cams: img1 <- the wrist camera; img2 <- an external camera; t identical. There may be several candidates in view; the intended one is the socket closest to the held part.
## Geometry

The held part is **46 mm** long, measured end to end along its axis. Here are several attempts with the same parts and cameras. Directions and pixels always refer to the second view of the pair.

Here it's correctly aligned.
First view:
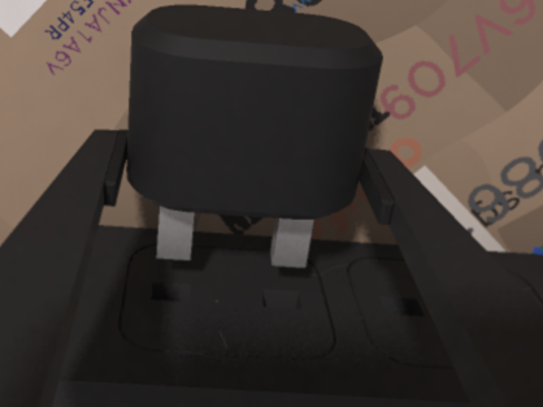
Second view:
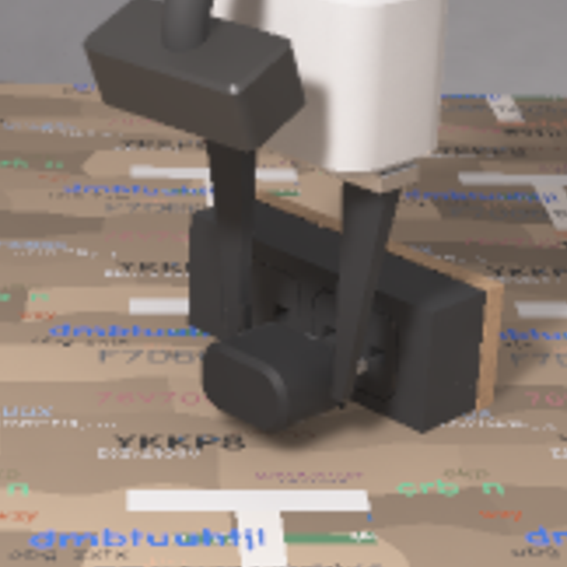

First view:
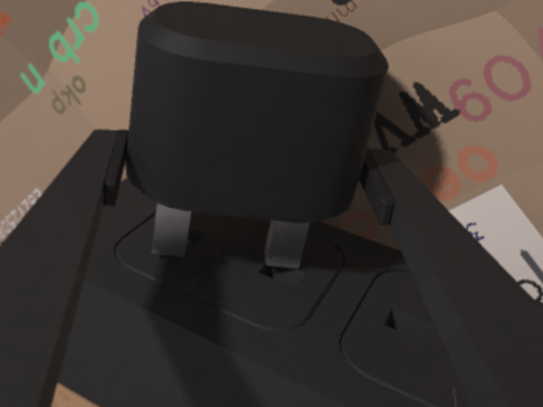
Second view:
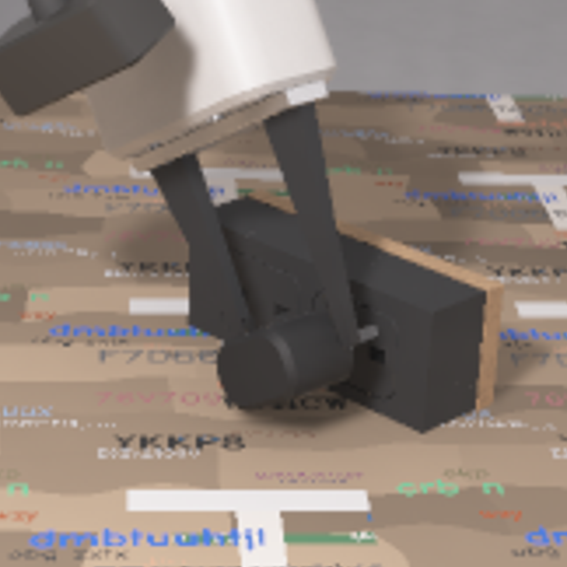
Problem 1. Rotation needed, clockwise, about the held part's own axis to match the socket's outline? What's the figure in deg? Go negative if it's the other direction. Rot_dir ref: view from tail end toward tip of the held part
+31

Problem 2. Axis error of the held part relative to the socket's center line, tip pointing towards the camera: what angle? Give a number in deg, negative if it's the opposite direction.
+3

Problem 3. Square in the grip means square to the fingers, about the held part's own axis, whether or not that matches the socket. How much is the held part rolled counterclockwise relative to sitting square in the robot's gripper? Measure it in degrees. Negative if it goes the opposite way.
0

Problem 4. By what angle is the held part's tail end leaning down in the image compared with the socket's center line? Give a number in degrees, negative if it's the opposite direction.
-2
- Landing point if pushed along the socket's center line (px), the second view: [353, 336]
